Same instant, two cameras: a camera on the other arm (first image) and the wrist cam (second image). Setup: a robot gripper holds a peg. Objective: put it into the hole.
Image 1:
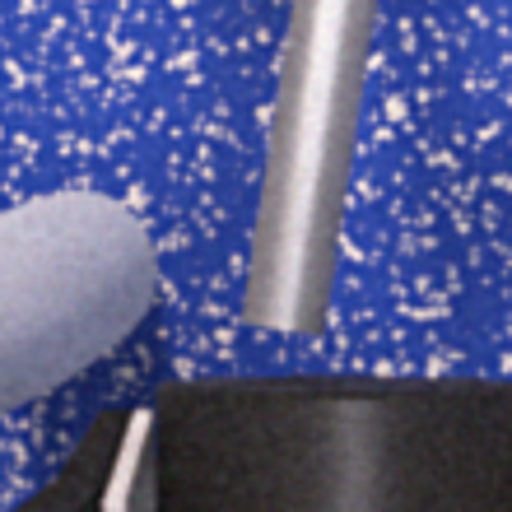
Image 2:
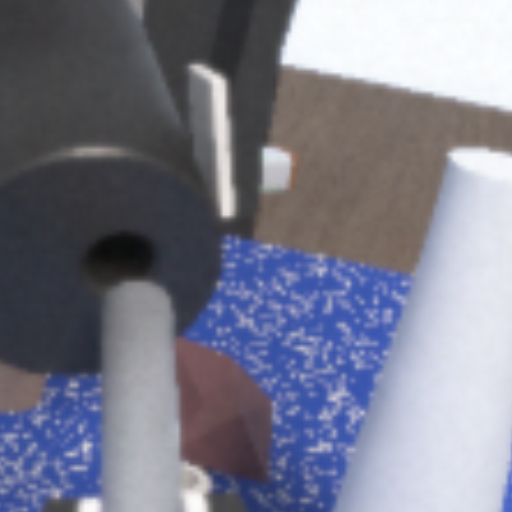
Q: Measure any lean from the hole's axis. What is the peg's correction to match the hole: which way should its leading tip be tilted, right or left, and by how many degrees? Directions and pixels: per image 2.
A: Left, 8.5 degrees
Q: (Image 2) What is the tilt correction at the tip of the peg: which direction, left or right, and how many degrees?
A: Left, 8.5°
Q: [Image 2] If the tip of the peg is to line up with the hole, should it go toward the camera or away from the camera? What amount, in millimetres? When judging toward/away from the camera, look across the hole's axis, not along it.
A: Toward, 4 mm
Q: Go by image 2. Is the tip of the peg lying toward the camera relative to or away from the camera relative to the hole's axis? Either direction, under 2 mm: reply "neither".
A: Away
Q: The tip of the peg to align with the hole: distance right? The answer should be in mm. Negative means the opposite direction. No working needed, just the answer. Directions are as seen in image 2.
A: -1
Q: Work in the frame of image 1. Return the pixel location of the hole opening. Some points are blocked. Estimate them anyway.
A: [292, 382]
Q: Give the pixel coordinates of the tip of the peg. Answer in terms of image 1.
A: [282, 328]
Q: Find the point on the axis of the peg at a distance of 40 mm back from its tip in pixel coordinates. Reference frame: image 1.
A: [327, 47]
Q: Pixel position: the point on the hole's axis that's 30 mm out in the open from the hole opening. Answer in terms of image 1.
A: [292, 163]
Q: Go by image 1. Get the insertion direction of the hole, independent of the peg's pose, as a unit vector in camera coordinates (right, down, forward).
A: [0.00, 1.00, -0.09]
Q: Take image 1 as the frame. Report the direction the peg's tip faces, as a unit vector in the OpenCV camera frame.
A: [-0.16, 0.99, -0.06]
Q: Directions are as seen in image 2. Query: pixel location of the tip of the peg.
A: [136, 308]
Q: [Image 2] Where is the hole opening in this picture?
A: [120, 266]
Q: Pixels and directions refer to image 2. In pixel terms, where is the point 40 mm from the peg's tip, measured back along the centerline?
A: [141, 476]
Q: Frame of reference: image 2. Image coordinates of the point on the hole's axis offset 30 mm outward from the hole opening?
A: [152, 382]
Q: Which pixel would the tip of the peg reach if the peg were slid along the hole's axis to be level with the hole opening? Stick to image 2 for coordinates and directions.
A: [129, 281]
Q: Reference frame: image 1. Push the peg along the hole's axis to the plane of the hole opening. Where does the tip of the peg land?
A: [282, 381]
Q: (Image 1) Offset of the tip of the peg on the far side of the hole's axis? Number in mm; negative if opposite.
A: 4
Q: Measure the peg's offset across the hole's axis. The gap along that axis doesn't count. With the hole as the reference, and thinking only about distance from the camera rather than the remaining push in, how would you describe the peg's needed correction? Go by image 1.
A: Closer to the camera
